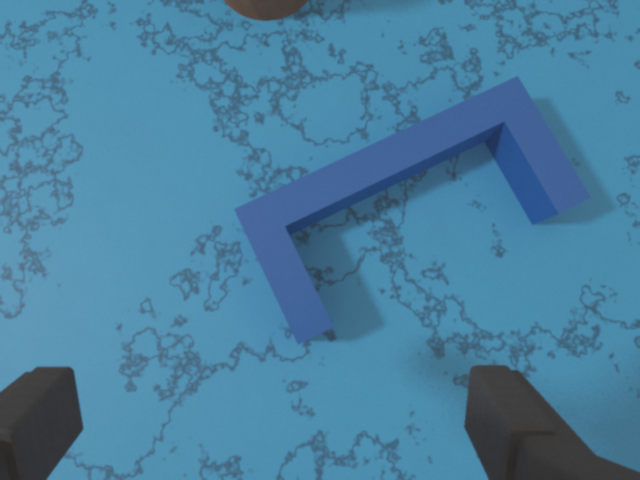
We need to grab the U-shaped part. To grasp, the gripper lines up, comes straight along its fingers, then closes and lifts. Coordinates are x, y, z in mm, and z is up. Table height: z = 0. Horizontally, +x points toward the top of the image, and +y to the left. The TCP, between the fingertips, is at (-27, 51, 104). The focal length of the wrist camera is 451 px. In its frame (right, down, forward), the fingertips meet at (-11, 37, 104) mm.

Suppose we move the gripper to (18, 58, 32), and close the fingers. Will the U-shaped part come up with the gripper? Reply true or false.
false
